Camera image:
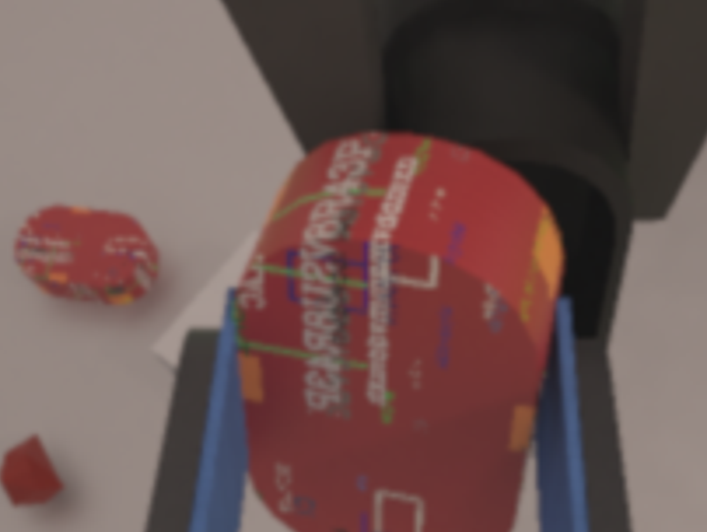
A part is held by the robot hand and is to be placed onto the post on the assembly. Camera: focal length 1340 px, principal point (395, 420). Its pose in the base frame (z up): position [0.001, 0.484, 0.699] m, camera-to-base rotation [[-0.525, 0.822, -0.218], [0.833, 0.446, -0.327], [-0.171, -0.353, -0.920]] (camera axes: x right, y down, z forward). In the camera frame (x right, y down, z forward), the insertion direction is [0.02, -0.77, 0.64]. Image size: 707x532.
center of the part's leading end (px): (413, 321)
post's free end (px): (501, 304)
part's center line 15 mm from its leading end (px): (382, 421)
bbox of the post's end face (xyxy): [384, 138, 633, 434]
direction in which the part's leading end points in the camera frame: [0.22, -0.75, 0.63]
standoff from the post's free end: 5.8 mm
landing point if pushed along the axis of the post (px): (414, 284)

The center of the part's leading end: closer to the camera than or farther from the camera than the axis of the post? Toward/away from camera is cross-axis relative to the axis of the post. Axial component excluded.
closer

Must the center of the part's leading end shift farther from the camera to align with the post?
yes

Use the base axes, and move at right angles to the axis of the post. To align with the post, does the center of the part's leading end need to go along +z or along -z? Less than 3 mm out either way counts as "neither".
-z

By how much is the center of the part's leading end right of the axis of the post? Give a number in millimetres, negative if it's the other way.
-10.0

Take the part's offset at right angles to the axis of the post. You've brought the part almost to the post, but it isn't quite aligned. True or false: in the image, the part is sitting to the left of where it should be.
True

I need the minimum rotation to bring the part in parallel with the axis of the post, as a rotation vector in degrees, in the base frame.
[-4, 0, 11]

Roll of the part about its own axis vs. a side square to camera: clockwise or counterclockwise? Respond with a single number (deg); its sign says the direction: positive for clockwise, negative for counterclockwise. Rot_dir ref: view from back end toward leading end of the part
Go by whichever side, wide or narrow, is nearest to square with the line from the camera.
-9.9

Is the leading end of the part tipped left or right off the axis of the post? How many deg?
right, 11.4 degrees

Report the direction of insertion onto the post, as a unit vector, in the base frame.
[-0.78, -0.53, -0.33]

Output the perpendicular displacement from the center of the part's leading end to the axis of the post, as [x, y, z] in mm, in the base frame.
[-4.1, 8.7, -4.3]
